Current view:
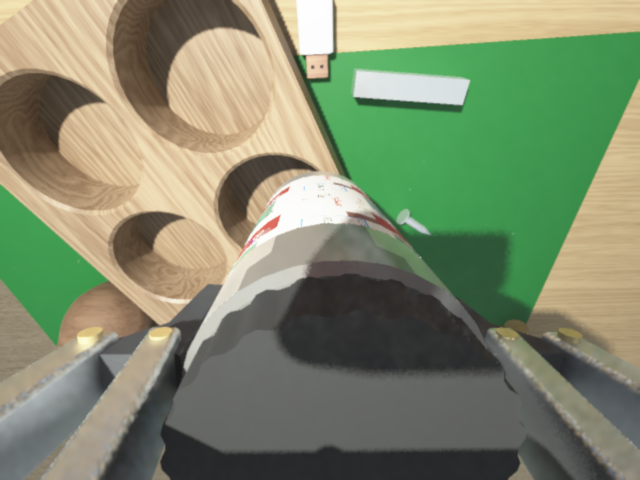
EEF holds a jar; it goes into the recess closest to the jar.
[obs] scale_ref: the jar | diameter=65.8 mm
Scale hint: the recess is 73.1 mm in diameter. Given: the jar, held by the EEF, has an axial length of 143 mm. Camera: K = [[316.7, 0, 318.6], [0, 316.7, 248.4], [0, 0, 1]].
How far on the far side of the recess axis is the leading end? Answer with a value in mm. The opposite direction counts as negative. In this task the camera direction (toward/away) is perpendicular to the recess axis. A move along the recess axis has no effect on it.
1.3

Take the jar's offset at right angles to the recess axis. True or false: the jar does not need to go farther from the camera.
True

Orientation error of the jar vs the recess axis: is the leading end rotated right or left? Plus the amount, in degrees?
Right, 1°

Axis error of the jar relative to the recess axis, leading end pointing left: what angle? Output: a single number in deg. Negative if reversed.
-1

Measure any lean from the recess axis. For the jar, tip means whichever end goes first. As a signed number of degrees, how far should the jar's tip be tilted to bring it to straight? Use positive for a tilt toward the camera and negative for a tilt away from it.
+14°

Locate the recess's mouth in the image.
(278, 215)

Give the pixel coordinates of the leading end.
(319, 227)

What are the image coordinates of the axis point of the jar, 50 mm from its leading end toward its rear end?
(322, 259)

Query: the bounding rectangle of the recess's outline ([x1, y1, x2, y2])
[217, 156, 337, 262]

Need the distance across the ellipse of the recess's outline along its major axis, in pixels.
121 px

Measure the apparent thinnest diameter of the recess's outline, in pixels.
105 px

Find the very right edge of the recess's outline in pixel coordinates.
(337, 218)

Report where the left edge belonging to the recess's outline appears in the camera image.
(217, 211)

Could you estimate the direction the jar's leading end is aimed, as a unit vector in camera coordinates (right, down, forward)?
[-0.03, -0.35, 0.93]

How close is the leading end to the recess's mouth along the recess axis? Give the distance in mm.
9.2 mm

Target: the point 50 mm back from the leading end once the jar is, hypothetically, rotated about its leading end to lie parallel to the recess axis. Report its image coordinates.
(322, 282)

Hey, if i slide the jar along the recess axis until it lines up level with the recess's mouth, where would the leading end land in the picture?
(318, 219)
